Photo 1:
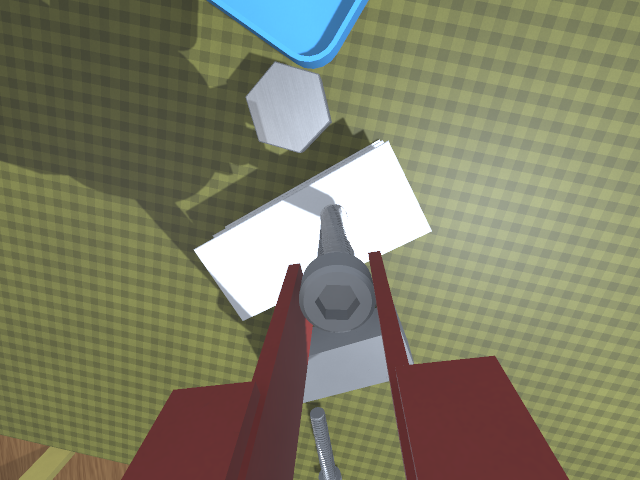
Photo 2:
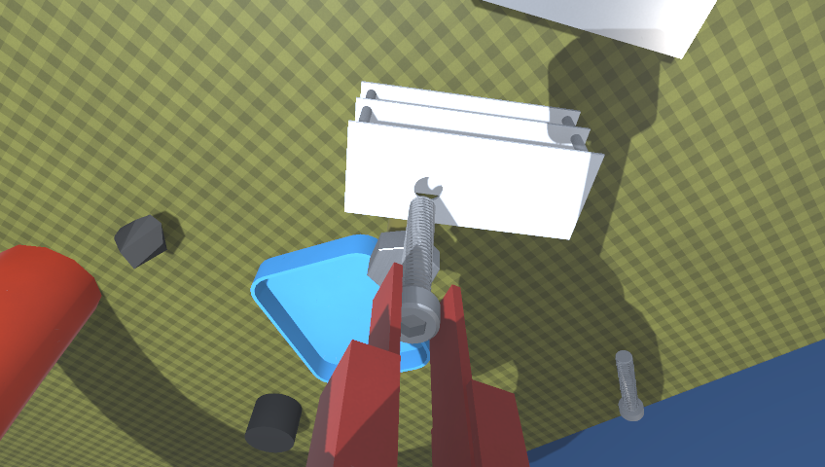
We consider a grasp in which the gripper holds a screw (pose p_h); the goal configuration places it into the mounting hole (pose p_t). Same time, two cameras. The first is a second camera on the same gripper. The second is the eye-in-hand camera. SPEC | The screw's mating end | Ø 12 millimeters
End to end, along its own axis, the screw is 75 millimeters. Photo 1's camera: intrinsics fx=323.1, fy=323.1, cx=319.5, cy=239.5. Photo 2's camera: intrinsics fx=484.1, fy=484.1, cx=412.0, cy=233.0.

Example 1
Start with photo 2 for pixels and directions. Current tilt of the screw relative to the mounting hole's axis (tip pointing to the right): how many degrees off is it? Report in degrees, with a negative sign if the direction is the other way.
1

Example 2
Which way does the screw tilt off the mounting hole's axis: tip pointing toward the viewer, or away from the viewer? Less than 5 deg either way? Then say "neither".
neither

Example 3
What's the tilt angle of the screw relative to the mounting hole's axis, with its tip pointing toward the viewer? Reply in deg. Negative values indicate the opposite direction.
-3

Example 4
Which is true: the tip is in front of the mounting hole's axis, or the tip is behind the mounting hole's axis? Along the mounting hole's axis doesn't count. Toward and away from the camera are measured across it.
behind

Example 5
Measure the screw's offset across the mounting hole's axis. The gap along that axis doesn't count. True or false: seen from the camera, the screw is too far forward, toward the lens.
False
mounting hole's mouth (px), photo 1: [333, 217]
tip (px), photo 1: [334, 217]
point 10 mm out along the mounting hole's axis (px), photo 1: [332, 222]
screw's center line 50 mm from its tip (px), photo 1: [336, 261]
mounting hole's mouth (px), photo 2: [428, 189]
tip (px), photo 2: [422, 206]
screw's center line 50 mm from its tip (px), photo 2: [415, 277]
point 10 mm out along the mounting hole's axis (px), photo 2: [427, 201]
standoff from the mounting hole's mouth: 12 mm
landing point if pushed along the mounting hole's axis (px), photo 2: [422, 192]
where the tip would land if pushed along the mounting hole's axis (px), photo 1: [335, 211]
